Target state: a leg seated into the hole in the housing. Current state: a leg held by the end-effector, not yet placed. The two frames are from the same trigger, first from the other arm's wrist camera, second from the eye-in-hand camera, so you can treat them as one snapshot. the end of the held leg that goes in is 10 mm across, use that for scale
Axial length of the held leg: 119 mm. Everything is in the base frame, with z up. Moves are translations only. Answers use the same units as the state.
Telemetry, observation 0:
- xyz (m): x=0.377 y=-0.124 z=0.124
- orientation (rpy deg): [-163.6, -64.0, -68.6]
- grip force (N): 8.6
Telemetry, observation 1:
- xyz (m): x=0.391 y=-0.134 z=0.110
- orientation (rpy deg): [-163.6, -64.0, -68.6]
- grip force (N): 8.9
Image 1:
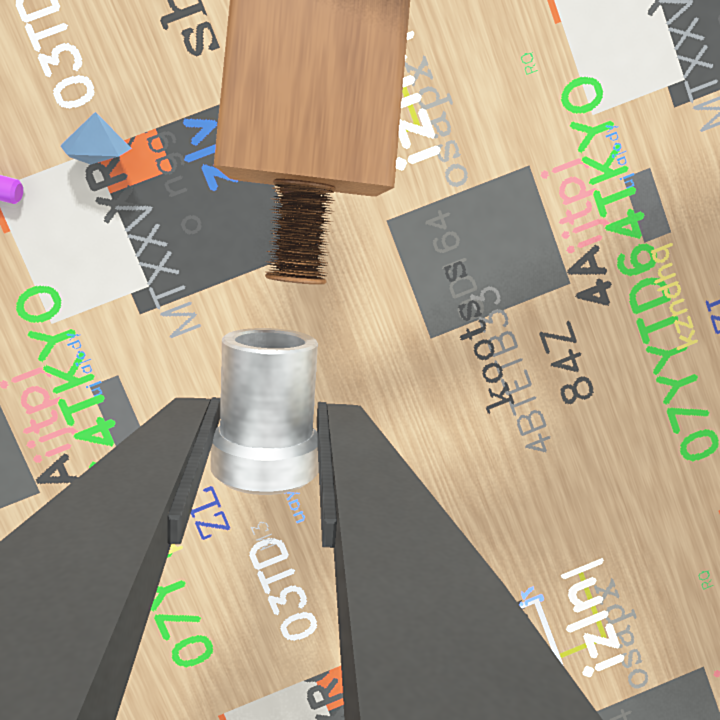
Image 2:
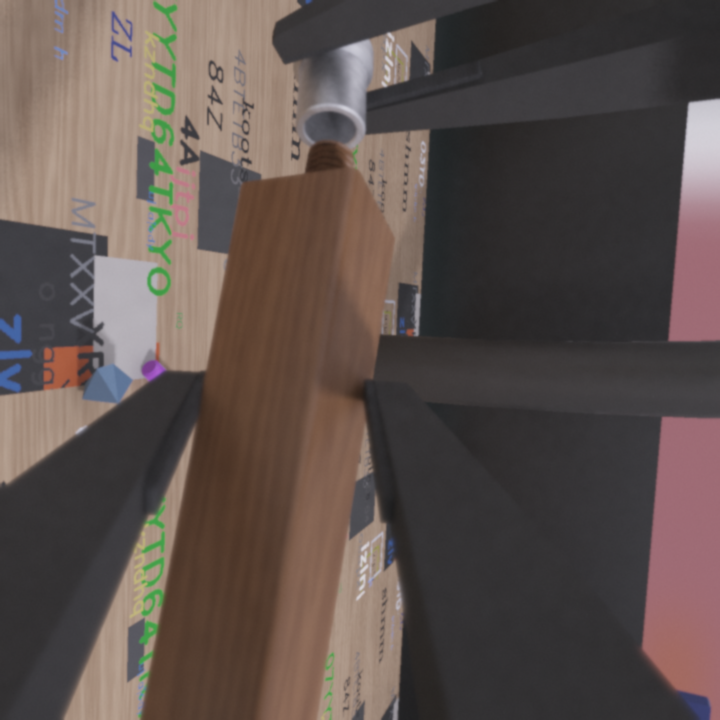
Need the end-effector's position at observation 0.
x=0.377 y=-0.124 z=0.124
